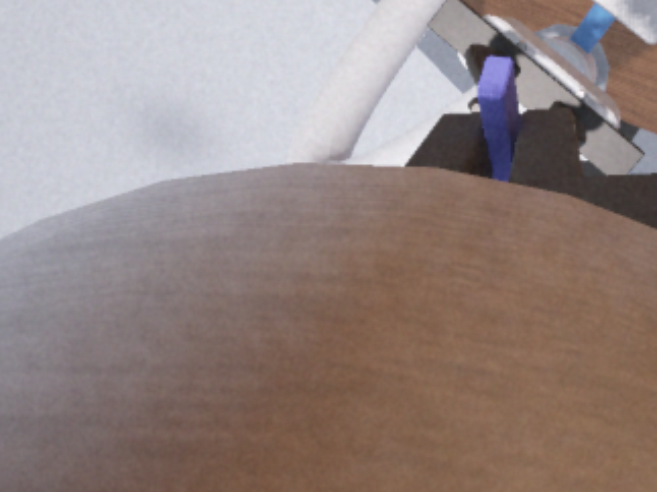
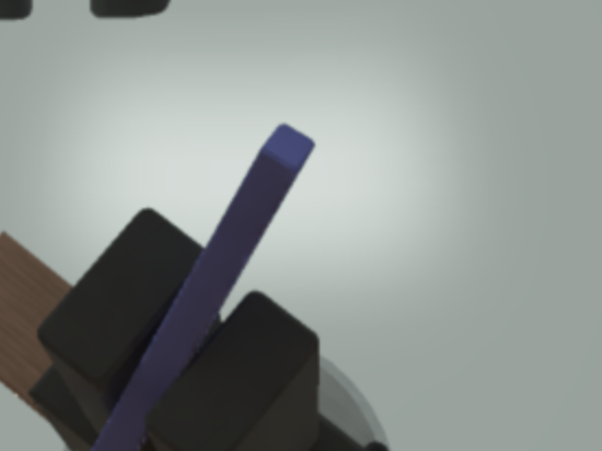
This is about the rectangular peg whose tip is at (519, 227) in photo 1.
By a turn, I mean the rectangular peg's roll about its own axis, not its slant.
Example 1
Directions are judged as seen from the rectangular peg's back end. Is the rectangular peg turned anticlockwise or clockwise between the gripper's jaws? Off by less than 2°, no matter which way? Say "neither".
Clockwise
